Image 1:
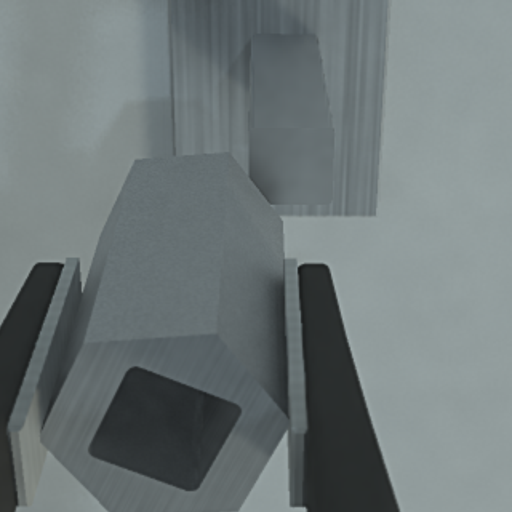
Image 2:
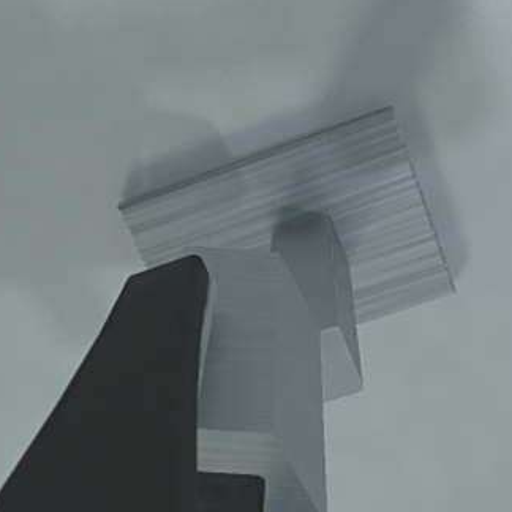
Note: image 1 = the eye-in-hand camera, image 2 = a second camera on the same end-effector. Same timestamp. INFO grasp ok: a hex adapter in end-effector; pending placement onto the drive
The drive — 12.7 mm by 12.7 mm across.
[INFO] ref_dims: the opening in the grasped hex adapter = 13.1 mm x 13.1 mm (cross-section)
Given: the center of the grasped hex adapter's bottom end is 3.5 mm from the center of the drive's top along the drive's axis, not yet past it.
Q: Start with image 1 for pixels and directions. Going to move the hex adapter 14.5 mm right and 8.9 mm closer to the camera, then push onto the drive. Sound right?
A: No. Roll the hex adapter 25° counterclockwise, as seen from its back end. Then make that move, and slide it straight on.
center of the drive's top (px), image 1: (291,167)
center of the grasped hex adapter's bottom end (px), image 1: (191,227)
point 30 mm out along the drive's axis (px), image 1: (297,271)
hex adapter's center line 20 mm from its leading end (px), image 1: (181,300)
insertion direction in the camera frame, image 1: [0.00, -0.40, 0.92]
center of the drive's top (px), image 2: (314,370)
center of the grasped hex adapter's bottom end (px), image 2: (229,319)
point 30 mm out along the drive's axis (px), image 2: (317,490)
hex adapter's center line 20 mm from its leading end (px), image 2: (219,391)
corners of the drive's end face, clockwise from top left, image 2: (262,349), (338,324), (365,390), (290,413)
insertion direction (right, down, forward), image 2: [0.00, -0.40, 0.92]
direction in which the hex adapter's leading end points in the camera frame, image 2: [0.00, -0.40, 0.92]
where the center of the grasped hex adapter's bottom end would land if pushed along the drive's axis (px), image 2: (230,308)
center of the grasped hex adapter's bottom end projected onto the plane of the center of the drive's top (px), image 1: (192,216)

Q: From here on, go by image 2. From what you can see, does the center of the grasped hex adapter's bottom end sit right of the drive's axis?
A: no

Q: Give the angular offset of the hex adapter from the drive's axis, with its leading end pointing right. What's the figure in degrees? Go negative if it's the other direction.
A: 0

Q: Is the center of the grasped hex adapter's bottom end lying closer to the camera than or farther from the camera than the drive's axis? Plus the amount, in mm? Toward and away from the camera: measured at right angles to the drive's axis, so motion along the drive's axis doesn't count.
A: 10.3 mm closer
